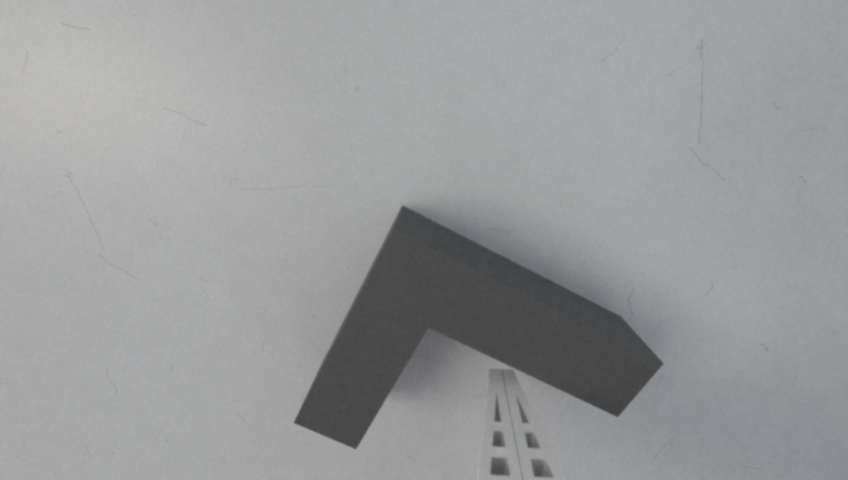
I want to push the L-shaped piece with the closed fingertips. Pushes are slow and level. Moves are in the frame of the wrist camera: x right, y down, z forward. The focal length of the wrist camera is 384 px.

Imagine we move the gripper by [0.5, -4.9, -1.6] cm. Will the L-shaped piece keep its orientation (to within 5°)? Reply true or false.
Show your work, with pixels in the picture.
The push goes from [499, 379] to [530, 212].
In the picture, it goes mostly up.
The center of mass is at [451, 323]. Projected to the push's height, it's at [452, 333].
The push's line passes right of the center of mass.
Pushing up, right of the center of mass, turns it counterclockwise.
Answer: false

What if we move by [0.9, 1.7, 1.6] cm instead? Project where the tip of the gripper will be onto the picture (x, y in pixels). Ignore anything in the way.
[516, 411]

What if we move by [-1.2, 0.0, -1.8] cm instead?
[465, 406]

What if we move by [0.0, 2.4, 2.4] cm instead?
[486, 422]

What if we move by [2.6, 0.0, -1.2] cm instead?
[604, 396]
